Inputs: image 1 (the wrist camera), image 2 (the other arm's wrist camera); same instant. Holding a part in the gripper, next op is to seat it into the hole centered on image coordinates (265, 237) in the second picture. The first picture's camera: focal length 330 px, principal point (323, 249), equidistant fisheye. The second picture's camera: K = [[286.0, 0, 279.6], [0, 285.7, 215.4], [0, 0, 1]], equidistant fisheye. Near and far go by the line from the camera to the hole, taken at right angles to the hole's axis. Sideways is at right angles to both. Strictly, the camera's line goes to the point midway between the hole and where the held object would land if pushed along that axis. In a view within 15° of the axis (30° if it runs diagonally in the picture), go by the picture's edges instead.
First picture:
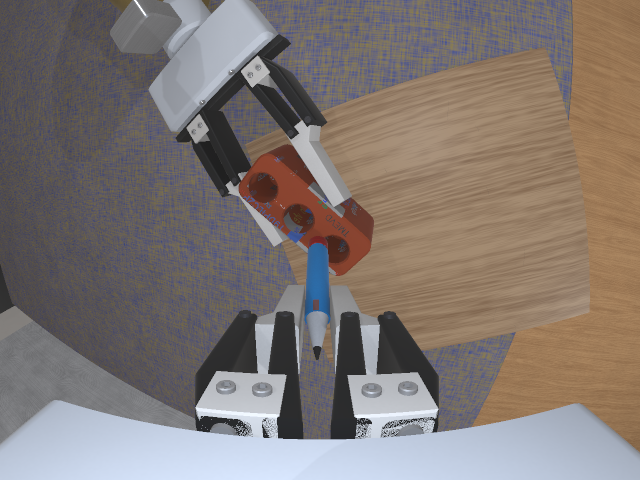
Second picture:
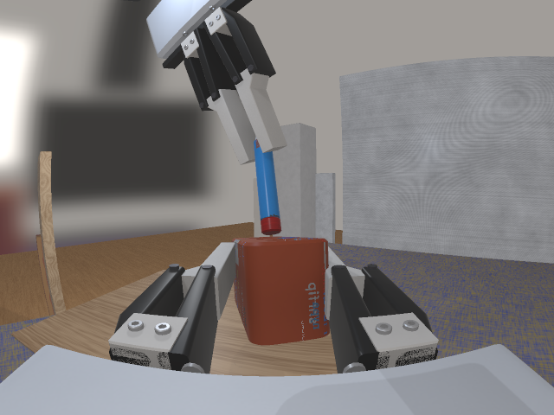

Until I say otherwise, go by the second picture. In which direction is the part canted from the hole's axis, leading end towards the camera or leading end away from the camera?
towards
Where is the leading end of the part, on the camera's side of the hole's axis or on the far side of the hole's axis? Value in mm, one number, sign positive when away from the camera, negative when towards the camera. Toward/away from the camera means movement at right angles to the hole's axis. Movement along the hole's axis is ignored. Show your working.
The second picture: leading end at (271, 233), hole at (265, 237)
The first picture: leading end at (317, 243), hole at (333, 250)
Let g be the gap along the axis, d the offset away from the second picture's camera, and s the offset to the right in the second picture
s ≈ 4.5 mm
In the second picture it looks 2.7 mm out along the axis: 1.0 g + 0.02 d = 2.7
In the first picture it looks -11.4 mm across the axis (right is positive): 0.83 d - 0.56 s = -11.4
Solving: g = 2.9 mm, d = -10.7 mm
Answer: -10.7
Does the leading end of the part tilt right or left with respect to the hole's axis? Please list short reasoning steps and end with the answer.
Leading end at (271, 233)
50 mm back along its center line: (264, 165)
If it were straight, that would be at (268, 159)
The difference has a component of 4.2 px left
At about 1.43 px/mm, that's 4.2 / 1.43 = 2.9 mm
Its back end leans asin(2.9 / 50) = 3° that way, so its leading end points right
Answer: right
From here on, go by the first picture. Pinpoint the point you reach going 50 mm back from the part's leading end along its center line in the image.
(317, 293)
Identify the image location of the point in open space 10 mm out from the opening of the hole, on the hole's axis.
(330, 256)
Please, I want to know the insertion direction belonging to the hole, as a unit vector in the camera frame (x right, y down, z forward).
[0.19, -0.43, 0.88]
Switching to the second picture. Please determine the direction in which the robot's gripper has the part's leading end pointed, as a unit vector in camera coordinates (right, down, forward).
[0.11, 0.95, -0.28]
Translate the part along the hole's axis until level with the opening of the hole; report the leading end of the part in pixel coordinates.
(271, 237)
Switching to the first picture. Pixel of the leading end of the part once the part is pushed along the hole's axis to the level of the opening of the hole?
(318, 241)
